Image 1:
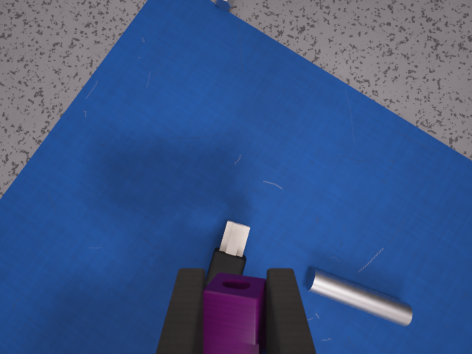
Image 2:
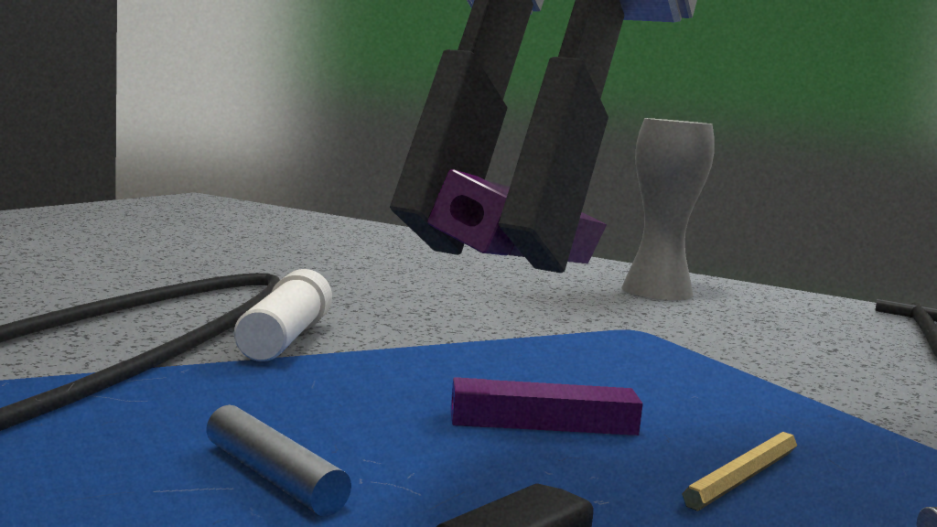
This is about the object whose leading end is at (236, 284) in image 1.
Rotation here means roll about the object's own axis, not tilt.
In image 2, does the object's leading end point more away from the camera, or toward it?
toward
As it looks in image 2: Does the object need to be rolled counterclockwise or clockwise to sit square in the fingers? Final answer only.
counterclockwise
